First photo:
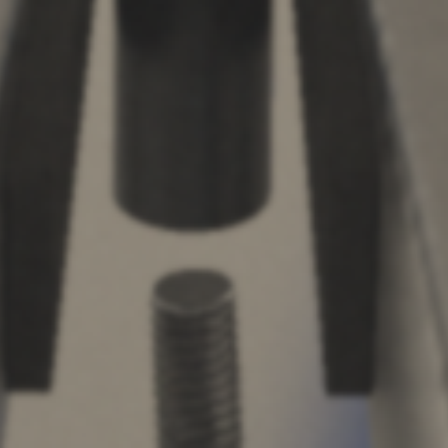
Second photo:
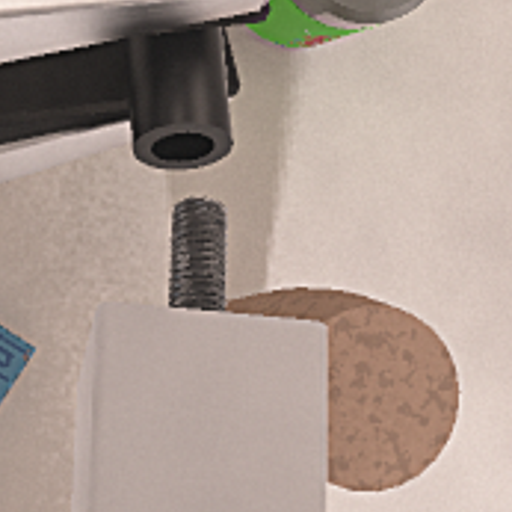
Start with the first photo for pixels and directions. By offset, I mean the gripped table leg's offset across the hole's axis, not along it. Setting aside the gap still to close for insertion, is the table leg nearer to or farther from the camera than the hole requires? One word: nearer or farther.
farther
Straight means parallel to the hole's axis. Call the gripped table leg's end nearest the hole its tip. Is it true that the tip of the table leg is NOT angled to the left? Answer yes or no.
no
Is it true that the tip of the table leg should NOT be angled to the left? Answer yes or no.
yes
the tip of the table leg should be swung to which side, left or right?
right
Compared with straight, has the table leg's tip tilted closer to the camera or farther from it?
Farther from the camera.
